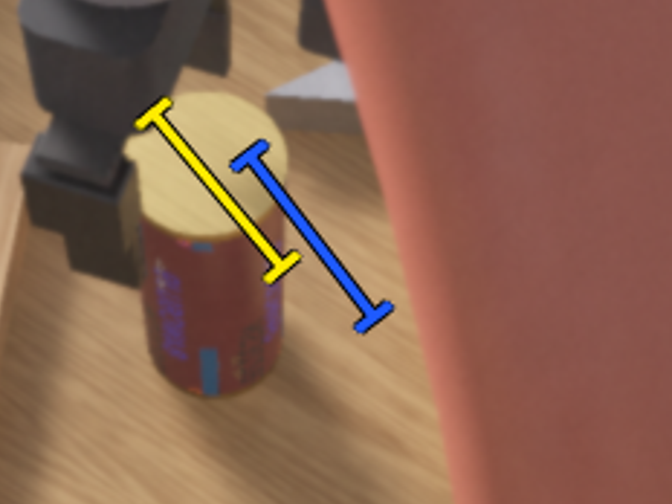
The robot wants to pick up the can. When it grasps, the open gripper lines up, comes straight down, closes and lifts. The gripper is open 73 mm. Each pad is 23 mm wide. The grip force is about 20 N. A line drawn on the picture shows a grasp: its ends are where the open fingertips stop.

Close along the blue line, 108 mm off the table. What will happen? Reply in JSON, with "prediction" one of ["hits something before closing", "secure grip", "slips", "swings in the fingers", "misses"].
{"prediction": "hits something before closing"}
